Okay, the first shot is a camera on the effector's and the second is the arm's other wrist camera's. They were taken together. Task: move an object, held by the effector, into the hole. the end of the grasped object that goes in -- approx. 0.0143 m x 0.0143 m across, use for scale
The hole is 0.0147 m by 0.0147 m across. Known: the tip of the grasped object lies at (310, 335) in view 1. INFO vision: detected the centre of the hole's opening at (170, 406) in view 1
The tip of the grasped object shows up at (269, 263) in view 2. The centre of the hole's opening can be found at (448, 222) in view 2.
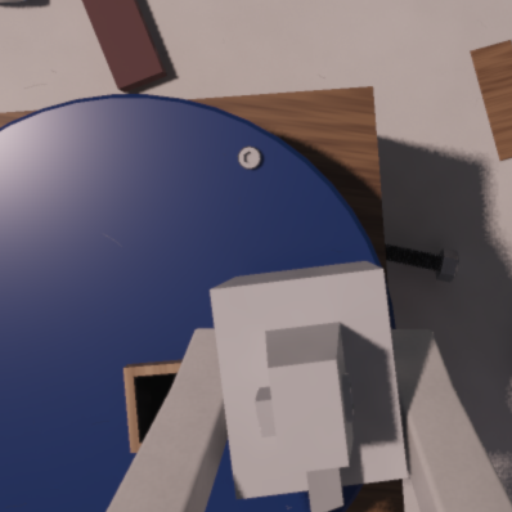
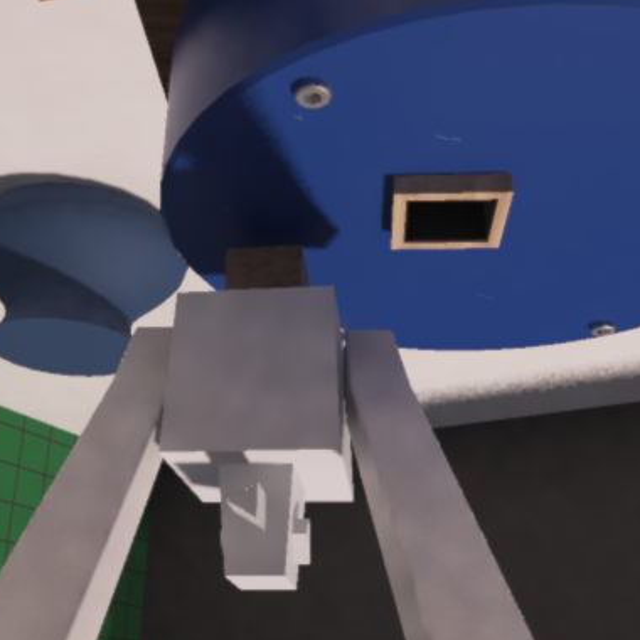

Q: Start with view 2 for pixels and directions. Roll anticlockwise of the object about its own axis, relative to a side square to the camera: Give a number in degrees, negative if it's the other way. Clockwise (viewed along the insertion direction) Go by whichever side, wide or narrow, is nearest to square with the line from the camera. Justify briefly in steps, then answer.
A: Across its tip, its midline runs from (234, 264) to (304, 261)
Square to the camera, that would run from (234, 262) to (304, 264)
So it's rolled about 9° anticlockwise
Answer: +9
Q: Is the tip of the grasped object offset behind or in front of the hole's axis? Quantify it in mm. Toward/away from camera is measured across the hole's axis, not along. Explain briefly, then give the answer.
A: View 2: tip at (269, 263), hole at (448, 222)
View 1: tip at (310, 335), hole at (170, 406)
Let g be the gap along the axis, d the offset away from view 2's camera, and s the offset to the right in view 2
s ≈ -33.1 mm
In view 2 it looks 5.8 mm out along the axis: 0.87 g + 0.48 d + 0.05 s = 5.8
In view 1 it looks -29.1 mm out along the axis: 0.33 g - 0.76 d + 0.56 s = -29.1
Solving: g = 0.7 mm, d = 14.2 mm
Answer: 14.2 mm behind
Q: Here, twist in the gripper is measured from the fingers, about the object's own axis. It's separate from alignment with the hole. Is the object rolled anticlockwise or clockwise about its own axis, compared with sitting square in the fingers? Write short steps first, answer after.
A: Across its tip, its midline runs from (234, 264) to (304, 261)
Square in the fingers, that would run from (234, 262) to (304, 263)
So it's rolled about 7° anticlockwise
Answer: anticlockwise
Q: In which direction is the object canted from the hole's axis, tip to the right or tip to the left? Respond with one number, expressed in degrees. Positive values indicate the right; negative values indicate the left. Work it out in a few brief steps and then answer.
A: Tip at (269, 263)
50 mm back along its center line: (263, 519)
If it were straight, that would be at (258, 519)
The difference has a component of 4.7 px to the right
At about 5.72 px/mm, that's 4.7 / 5.72 = 0.8 mm
Its tail end leans asin(0.8 / 50) = 1° that way, so its tip points to the left
Answer: -1
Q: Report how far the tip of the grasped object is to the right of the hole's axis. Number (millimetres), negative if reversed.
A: -33.1
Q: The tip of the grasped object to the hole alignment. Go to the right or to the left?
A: right
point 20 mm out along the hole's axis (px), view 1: (151, 435)
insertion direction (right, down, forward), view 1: [-0.04, -0.03, 1.00]
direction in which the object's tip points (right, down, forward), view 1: [-0.02, -0.03, 1.00]
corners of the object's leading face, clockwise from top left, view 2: (228, 248), (300, 245), (307, 277), (240, 280)
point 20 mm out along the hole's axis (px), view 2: (452, 325)
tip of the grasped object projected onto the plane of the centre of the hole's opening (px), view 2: (269, 260)
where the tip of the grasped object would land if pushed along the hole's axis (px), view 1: (310, 334)
